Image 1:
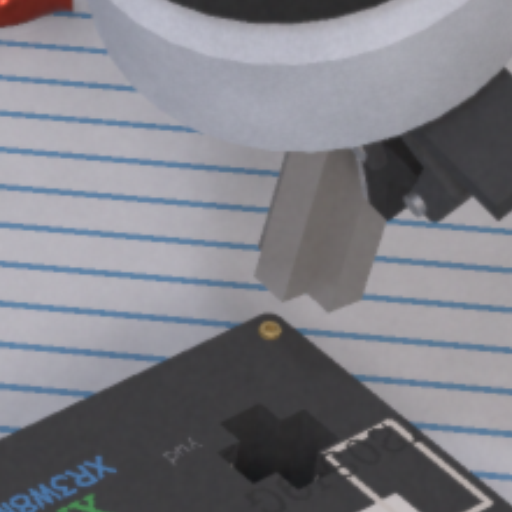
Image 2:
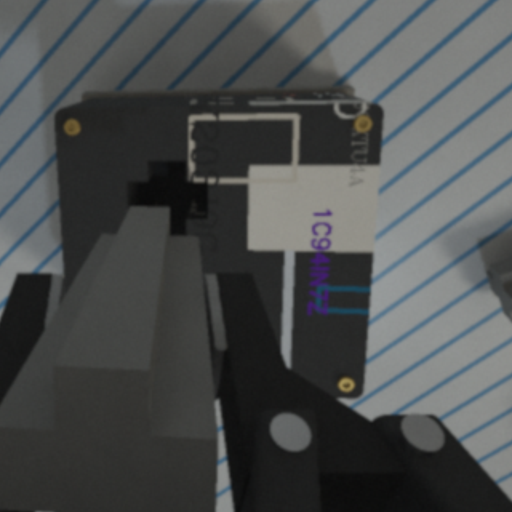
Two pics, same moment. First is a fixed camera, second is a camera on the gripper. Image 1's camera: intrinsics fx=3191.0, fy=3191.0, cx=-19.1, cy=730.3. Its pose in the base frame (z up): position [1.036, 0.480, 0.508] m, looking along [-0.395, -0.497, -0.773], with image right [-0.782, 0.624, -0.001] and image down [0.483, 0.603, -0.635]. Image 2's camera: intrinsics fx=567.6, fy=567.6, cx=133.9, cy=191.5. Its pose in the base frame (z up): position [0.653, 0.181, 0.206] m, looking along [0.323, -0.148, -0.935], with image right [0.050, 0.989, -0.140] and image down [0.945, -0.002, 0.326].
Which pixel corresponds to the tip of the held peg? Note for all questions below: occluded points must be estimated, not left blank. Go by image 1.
(309, 273)

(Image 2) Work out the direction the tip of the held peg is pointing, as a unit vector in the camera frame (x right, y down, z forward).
[0.09, -0.17, 0.98]

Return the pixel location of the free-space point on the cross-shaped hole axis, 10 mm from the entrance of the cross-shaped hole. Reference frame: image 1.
(286, 408)

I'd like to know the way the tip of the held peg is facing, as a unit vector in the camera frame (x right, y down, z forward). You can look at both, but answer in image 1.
[-0.16, 0.67, 0.73]

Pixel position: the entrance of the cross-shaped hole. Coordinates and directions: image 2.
(167, 200)

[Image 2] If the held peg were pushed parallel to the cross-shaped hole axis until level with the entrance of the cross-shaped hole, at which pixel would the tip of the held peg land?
(167, 202)

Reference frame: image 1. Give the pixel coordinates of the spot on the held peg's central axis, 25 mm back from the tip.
(341, 169)

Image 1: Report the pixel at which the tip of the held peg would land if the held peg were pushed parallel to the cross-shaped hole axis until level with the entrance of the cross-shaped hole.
(276, 447)

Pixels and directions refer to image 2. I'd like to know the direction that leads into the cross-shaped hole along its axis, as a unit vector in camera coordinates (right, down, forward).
[0.14, -0.23, 0.96]

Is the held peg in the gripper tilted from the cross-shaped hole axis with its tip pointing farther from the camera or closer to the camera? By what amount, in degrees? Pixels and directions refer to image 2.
farther, 4.7°

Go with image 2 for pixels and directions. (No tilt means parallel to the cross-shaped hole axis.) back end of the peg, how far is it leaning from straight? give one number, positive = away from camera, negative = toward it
-4.7°

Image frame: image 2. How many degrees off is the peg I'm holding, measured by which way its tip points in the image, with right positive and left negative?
-1.9°

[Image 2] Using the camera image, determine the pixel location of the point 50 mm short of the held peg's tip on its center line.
(126, 358)

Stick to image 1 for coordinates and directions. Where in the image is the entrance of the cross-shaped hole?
(278, 446)

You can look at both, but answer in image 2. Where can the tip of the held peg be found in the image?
(149, 254)
